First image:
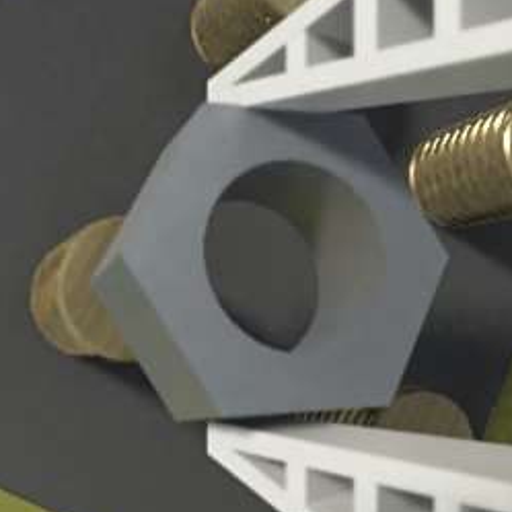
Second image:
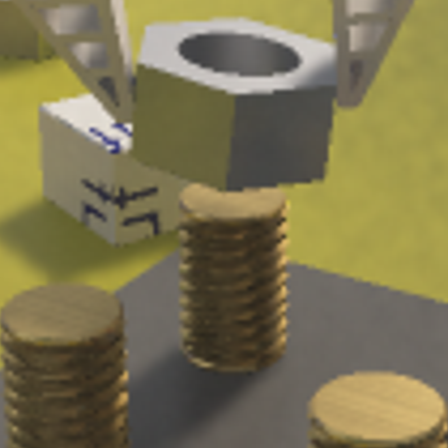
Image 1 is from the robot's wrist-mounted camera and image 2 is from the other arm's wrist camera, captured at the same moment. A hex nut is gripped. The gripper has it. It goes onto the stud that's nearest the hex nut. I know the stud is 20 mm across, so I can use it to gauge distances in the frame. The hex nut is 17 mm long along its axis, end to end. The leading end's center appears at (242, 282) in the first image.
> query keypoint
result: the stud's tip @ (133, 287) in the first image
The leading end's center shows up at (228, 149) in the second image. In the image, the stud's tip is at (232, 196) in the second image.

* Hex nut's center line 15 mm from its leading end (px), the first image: (290, 258)
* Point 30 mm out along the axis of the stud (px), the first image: (202, 271)
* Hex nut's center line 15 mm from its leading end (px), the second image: (238, 65)
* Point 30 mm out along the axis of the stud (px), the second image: (231, 34)
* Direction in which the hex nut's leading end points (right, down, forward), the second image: [-0.11, 0.90, 0.41]
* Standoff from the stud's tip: 0.013 m
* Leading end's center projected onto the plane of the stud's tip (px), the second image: (229, 221)
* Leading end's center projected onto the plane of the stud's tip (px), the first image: (208, 288)
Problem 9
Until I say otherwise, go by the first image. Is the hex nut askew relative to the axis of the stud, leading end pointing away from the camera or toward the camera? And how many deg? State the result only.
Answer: Toward, 1.3°
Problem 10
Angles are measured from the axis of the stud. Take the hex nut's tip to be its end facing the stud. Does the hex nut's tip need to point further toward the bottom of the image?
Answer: No
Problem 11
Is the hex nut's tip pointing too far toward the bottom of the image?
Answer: Yes
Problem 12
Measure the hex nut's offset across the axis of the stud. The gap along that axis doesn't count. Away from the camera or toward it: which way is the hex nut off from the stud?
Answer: away
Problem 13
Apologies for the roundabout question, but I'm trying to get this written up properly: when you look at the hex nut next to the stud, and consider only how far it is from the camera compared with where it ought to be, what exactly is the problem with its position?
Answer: It's too far from the camera
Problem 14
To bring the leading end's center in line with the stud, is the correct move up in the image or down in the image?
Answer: Up
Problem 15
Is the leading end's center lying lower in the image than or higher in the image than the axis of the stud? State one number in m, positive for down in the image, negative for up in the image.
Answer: 0.002
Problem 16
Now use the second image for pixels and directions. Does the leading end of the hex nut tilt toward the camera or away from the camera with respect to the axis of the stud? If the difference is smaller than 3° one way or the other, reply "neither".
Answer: neither
